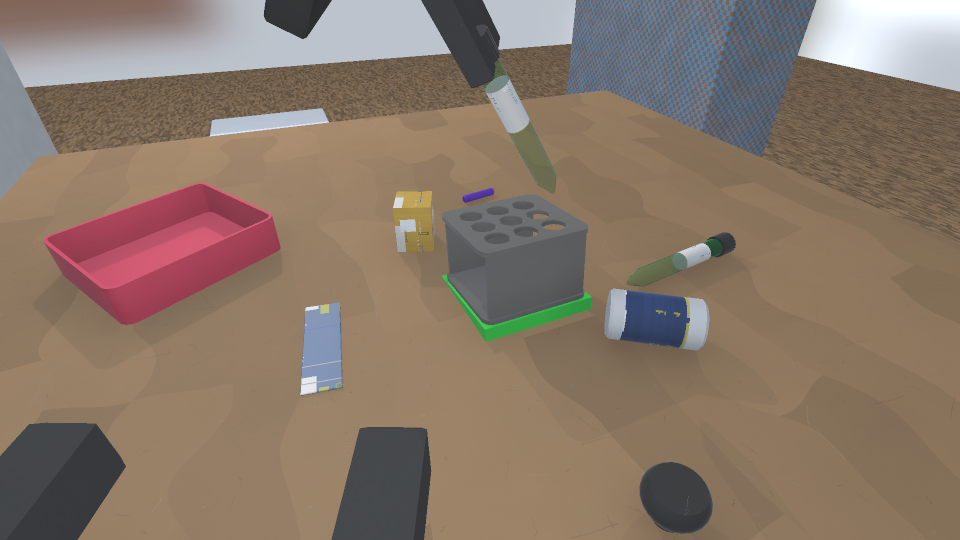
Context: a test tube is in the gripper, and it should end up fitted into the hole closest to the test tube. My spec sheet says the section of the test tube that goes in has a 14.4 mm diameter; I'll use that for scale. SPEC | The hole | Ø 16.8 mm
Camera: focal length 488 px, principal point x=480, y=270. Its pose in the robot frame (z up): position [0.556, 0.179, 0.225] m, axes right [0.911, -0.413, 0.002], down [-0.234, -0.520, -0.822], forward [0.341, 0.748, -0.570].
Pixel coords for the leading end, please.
x=553, y=191

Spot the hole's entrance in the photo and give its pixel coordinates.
x=554, y=224

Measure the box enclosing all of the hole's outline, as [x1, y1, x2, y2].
[541, 219, 566, 229]

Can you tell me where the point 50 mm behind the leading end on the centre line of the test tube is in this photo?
x=522, y=133

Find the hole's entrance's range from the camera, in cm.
33.7 cm

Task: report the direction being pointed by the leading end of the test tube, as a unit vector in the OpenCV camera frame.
[0.46, 0.58, 0.67]

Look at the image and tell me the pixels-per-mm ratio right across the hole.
1.5

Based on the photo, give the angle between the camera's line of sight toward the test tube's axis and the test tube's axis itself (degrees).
51°

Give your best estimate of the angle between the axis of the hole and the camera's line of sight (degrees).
67°

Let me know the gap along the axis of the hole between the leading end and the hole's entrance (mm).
23.8 mm

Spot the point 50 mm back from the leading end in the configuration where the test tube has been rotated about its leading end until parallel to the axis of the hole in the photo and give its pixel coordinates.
x=555, y=112

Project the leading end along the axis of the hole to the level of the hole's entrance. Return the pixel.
x=552, y=224

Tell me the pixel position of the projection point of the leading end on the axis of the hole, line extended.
x=555, y=191

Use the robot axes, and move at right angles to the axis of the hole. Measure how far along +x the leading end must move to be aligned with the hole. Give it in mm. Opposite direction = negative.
1.3

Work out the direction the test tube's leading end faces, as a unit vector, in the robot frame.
[0.51, 0.01, -0.86]

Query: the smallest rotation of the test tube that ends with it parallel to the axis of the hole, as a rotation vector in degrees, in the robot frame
[-7, 31, -4]

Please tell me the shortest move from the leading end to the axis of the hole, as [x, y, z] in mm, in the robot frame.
[1.3, -0.5, 0.1]

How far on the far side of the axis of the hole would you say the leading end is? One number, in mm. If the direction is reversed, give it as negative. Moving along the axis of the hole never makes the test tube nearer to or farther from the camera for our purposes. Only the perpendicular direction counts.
-0.2

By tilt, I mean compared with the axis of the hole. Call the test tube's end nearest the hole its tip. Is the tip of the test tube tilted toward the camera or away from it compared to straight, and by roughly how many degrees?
Away from the camera, 24°

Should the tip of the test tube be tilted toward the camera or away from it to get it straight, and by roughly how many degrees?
Toward the camera, 24°

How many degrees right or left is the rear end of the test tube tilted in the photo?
22° left.

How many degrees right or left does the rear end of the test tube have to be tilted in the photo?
22° right.

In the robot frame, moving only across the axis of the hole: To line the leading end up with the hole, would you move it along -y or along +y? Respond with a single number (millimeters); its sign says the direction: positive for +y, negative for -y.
-0.5
